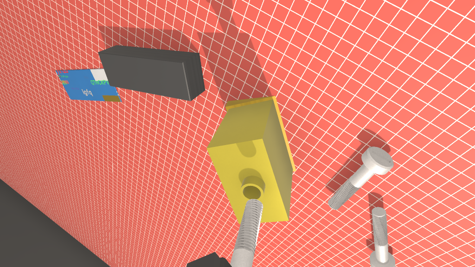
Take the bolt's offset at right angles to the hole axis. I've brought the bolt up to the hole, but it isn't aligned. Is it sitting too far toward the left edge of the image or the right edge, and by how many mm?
The right edge, 3.3 mm

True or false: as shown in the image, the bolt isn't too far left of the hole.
True

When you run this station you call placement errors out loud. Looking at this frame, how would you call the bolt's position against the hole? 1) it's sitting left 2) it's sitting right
2

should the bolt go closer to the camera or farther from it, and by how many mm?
farther from the camera, 7.7 mm

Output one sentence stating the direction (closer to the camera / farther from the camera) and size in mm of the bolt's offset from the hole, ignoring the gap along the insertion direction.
The bolt is 7.7 mm closer to the camera.

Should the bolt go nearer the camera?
No
